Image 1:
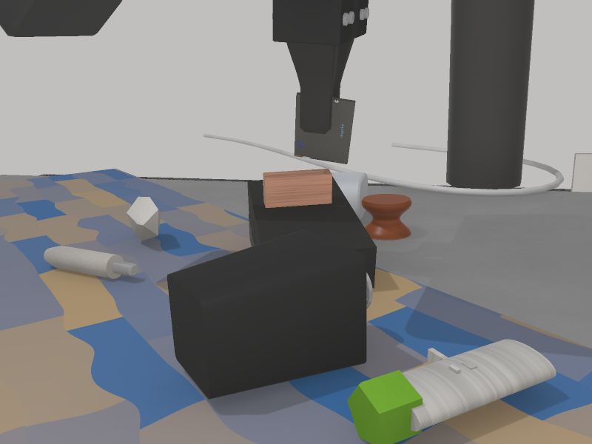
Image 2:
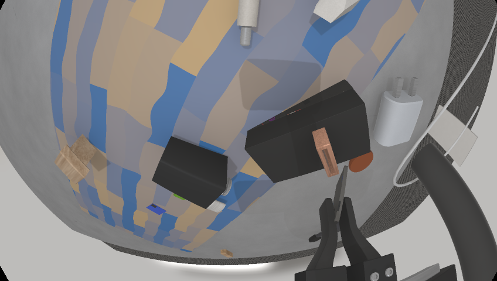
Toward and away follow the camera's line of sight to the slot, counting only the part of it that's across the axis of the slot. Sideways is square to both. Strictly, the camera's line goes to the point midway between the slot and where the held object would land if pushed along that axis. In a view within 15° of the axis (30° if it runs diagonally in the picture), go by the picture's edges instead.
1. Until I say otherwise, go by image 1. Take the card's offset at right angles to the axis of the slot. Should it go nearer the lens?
Yes
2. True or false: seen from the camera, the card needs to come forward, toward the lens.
True
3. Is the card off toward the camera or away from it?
away
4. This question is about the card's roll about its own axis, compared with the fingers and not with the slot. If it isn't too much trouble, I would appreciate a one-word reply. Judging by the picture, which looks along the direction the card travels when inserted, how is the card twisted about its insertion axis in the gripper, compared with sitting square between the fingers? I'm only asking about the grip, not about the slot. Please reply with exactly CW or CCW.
CCW
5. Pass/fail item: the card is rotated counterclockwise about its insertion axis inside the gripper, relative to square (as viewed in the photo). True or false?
True
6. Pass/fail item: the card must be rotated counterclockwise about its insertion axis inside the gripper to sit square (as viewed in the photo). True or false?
False
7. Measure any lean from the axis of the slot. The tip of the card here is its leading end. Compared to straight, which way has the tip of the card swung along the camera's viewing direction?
Away from the camera
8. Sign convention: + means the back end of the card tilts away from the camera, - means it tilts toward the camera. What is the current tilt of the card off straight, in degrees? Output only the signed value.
-21
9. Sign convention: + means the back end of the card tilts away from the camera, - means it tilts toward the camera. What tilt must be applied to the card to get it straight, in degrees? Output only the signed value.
+21
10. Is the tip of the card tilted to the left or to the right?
The tip is tilted to the left.
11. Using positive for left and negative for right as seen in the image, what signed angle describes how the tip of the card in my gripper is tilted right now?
2°
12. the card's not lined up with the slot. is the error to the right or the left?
to the right
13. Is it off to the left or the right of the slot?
right
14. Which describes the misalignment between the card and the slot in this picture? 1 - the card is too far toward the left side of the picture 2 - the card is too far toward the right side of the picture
2
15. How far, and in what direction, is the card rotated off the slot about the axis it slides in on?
21 degrees clockwise
